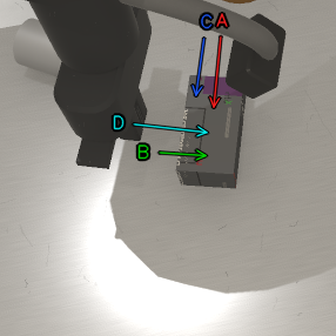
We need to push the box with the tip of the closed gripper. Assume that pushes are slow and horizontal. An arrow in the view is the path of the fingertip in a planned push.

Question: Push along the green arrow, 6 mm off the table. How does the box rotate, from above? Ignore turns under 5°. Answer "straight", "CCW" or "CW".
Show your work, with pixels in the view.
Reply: The push goes from (159, 152) to (205, 155).
In the view, it goes mostly right.
The center of mass is at (212, 131). Projected to the push's height, it's at (213, 135).
The push's line passes below the center of mass.
Pushing right, below the center of mass, turns it counterclockwise.
Answer: CCW
